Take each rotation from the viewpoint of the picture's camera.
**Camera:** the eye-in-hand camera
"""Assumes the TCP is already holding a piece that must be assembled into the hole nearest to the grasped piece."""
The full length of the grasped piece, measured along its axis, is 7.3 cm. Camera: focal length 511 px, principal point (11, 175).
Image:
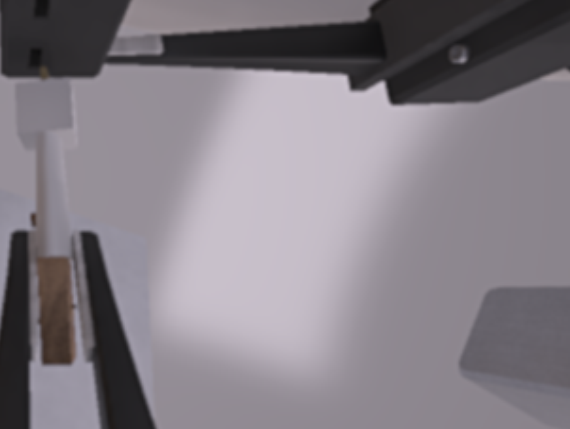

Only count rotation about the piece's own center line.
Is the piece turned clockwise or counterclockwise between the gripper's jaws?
Counterclockwise
